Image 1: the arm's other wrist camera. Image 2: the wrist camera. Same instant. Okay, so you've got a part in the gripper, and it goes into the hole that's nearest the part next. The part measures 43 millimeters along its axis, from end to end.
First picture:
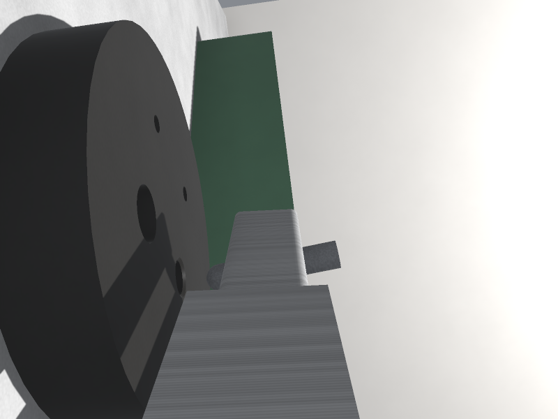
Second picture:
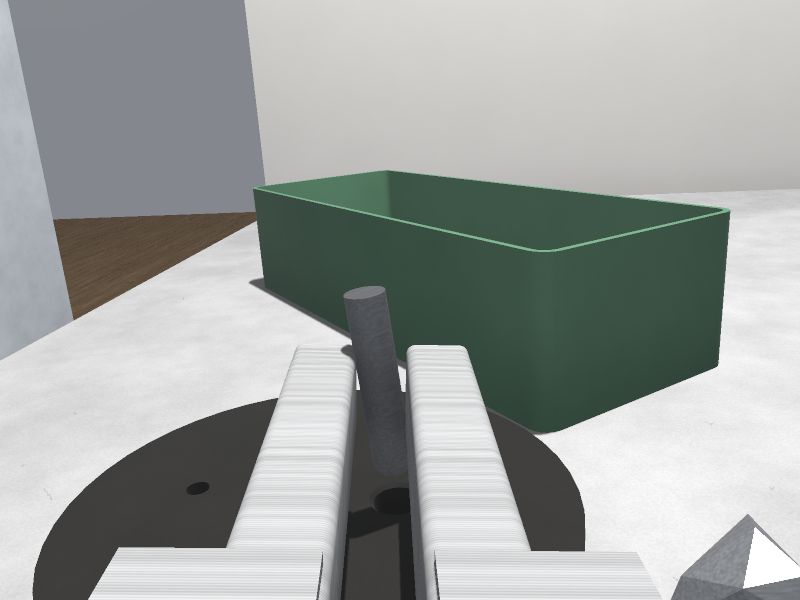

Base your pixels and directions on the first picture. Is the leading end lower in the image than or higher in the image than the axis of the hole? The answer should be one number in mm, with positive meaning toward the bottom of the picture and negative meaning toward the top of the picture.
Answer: 2.0
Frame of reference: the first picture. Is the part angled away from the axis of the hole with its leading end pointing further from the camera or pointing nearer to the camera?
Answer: further
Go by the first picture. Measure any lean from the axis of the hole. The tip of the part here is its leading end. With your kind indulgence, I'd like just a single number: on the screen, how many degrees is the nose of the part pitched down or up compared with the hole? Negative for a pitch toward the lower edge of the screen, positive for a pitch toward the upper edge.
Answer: -4.5°
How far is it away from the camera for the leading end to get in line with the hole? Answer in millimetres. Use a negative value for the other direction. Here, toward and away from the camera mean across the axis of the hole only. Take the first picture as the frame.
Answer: 4.3
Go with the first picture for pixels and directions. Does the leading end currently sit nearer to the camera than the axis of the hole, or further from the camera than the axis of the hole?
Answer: nearer
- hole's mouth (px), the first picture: [180, 277]
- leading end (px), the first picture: [207, 280]
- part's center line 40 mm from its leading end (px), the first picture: [329, 255]
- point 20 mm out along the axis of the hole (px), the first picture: [240, 270]
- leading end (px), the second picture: [395, 472]
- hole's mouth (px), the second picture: [397, 497]
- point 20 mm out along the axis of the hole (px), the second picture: [392, 421]
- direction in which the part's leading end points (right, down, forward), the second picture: [0.15, 0.95, 0.29]
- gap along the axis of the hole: 9.6 mm
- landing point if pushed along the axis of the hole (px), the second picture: [397, 509]
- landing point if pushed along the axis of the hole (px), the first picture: [178, 283]
